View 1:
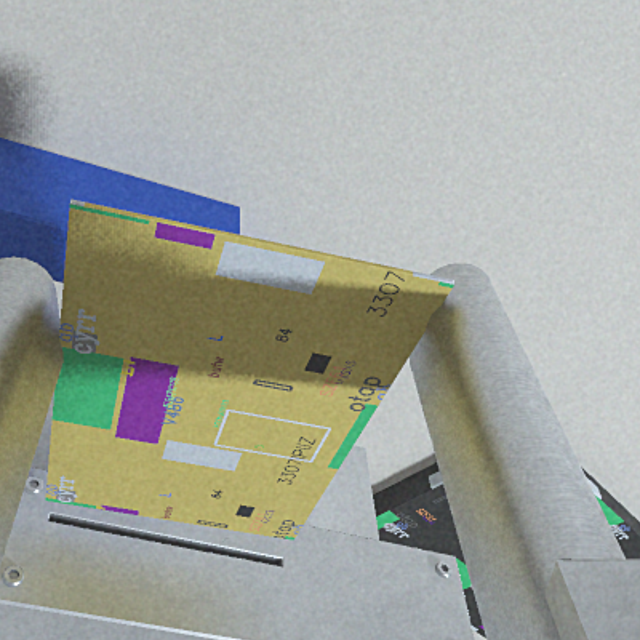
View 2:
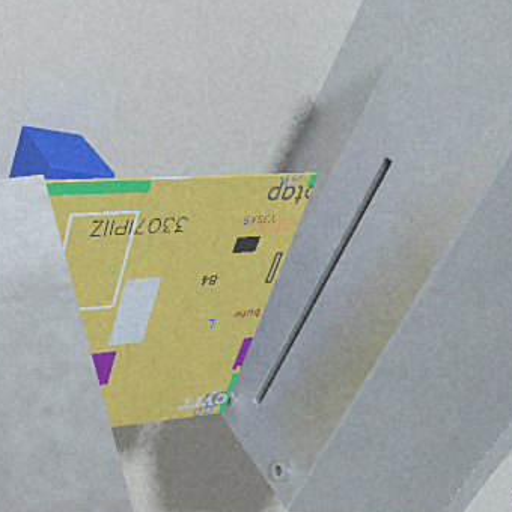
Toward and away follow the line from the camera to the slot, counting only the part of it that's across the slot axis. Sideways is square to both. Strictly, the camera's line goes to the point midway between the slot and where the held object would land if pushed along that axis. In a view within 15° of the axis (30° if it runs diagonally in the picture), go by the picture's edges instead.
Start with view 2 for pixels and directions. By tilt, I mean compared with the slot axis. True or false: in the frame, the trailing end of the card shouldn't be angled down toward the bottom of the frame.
True
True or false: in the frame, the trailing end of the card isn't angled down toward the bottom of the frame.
False
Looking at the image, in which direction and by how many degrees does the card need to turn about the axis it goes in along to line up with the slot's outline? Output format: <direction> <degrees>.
counterclockwise 2.1
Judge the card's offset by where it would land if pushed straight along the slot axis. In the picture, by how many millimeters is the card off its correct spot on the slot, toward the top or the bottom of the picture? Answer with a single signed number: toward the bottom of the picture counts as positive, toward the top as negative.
+3.7 mm
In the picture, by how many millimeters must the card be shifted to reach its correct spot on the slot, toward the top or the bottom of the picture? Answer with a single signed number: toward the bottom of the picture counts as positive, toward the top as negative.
-3.7 mm
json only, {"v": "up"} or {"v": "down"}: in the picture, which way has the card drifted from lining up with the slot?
{"v": "down"}
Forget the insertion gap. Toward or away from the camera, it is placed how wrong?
Too much toward the camera
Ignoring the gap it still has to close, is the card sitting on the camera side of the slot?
Yes
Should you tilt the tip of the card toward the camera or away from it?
toward
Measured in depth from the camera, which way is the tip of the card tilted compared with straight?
Away from the camera
